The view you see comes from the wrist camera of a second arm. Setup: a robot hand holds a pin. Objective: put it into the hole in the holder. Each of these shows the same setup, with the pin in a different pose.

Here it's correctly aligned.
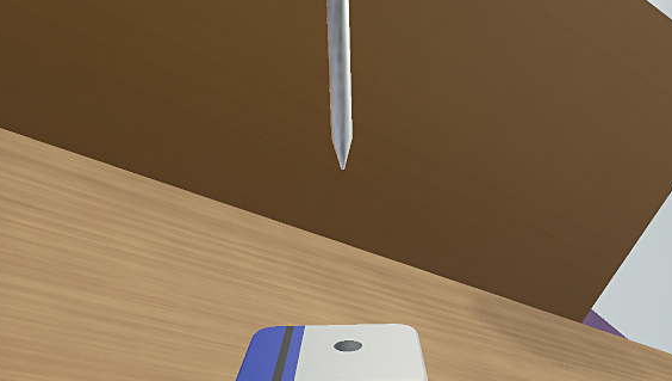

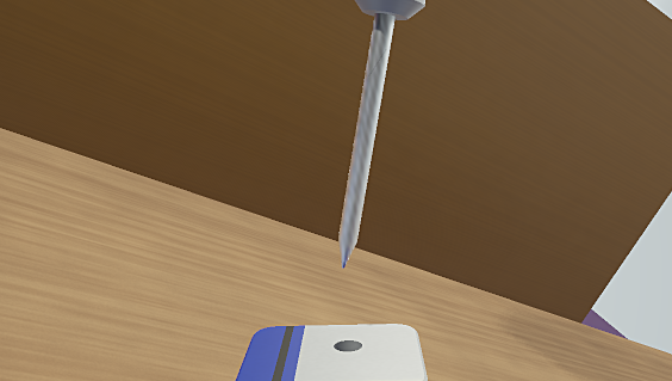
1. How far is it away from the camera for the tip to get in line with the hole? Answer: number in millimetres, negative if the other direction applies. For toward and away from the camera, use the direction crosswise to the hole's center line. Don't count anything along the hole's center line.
-3
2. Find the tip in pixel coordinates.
(343, 267)
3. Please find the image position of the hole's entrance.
(348, 345)
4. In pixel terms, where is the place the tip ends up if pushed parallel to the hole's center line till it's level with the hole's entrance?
(345, 338)

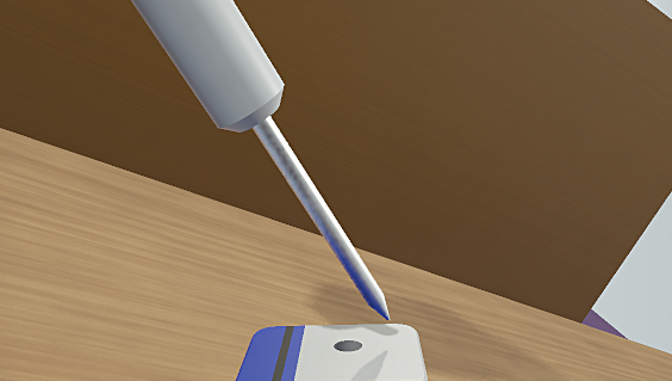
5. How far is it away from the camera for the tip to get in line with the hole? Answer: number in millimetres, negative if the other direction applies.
-3
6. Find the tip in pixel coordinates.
(388, 319)
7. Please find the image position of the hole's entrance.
(348, 345)
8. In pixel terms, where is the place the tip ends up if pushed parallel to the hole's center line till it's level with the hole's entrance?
(388, 337)

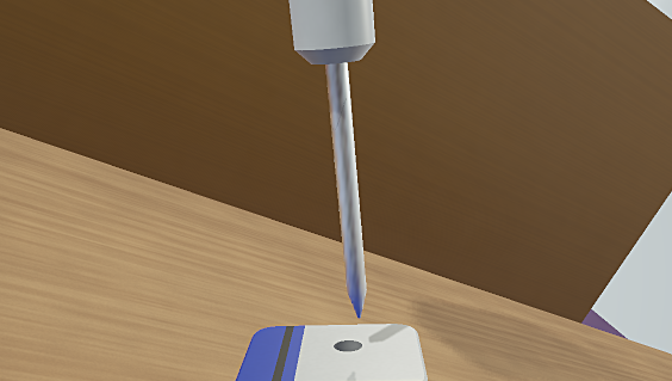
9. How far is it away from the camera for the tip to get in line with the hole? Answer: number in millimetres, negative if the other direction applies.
1
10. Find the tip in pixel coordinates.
(359, 317)
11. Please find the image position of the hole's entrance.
(348, 345)
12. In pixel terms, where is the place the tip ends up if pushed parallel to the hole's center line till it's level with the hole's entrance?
(359, 348)

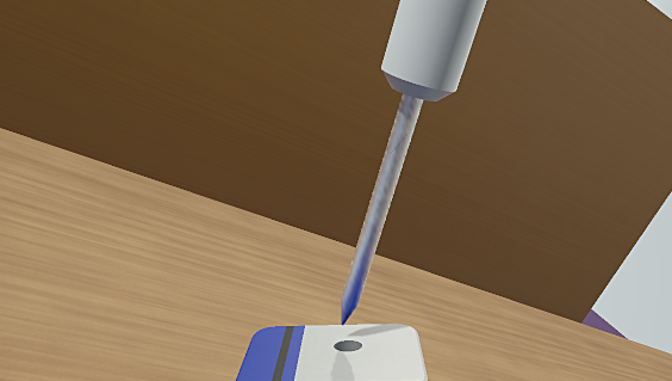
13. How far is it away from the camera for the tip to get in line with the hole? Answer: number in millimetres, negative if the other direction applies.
-3
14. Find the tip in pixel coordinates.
(342, 324)
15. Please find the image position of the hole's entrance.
(348, 345)
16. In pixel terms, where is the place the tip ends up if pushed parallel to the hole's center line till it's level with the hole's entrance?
(342, 338)

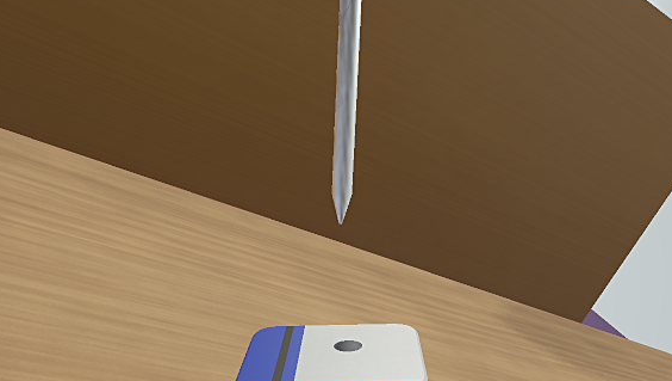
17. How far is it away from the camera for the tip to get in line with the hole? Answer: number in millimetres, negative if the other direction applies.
-1
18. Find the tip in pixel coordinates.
(340, 223)
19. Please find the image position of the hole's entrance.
(348, 345)
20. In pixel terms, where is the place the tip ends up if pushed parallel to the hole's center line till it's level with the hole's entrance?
(344, 342)
